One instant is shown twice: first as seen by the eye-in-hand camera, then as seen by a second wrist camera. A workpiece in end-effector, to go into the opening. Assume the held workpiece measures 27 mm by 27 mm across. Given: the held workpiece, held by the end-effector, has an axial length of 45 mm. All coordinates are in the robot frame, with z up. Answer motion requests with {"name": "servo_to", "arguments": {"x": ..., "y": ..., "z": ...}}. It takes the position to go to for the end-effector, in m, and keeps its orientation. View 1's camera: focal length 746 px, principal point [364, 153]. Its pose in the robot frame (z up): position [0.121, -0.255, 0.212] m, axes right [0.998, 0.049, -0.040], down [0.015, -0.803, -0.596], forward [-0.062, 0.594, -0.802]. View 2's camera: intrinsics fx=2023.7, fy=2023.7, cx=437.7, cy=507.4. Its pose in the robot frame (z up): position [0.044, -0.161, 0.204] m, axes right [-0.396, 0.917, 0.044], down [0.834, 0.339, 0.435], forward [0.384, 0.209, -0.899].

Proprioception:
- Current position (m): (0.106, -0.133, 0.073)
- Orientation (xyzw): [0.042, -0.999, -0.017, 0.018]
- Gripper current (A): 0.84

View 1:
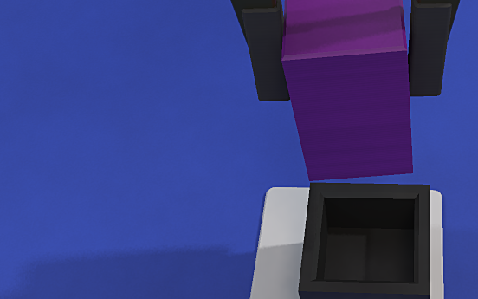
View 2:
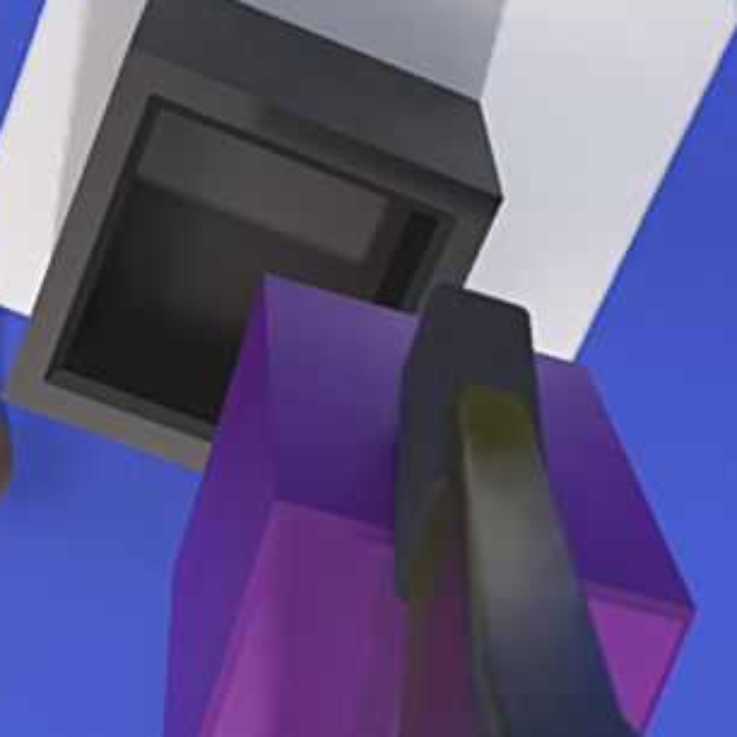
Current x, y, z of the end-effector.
(0.106, -0.133, 0.073)
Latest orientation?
[0.042, -0.999, -0.017, 0.018]
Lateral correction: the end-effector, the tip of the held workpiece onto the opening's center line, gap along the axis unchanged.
{"name": "servo_to", "arguments": {"x": 0.107, "y": -0.145, "z": 0.073}}
